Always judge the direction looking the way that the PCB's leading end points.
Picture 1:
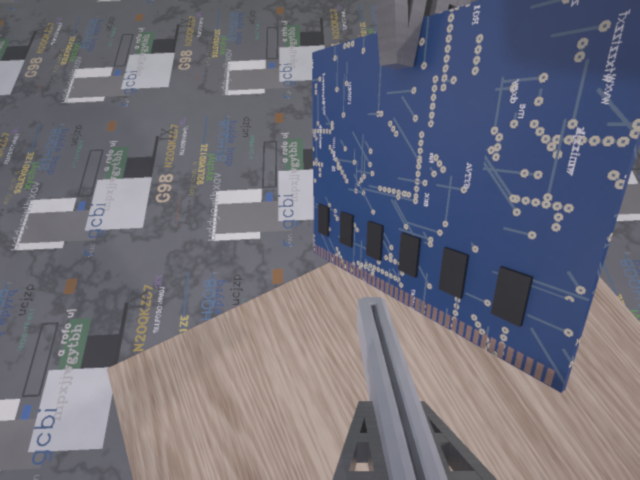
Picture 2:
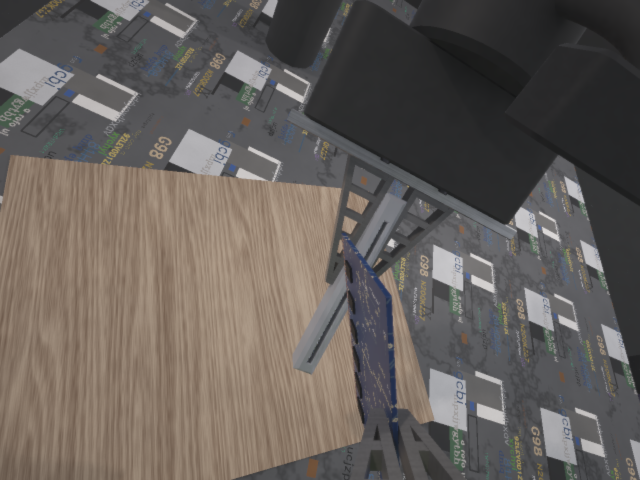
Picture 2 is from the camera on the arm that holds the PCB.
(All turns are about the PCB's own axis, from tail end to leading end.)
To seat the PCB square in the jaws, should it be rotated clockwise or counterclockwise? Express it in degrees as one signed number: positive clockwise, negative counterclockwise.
7
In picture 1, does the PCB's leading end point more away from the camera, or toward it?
Away
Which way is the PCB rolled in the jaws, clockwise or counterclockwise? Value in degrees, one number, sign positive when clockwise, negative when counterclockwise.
-7
